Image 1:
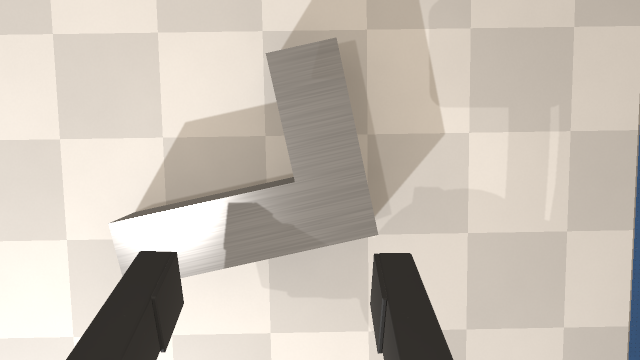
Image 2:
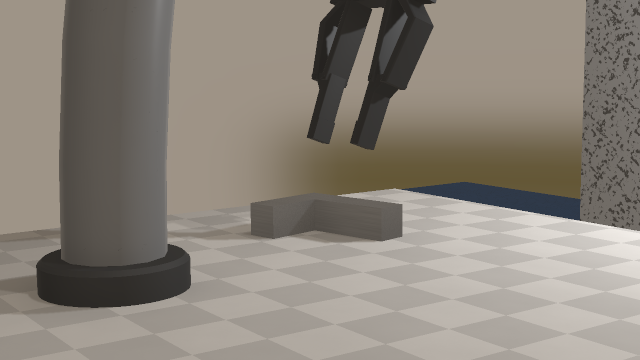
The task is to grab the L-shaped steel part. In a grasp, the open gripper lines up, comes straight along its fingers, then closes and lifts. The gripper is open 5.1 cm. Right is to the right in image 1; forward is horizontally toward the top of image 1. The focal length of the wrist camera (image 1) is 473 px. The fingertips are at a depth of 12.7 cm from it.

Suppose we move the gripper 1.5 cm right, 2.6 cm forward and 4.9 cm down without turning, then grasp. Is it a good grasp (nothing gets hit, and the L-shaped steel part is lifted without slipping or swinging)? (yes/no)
no
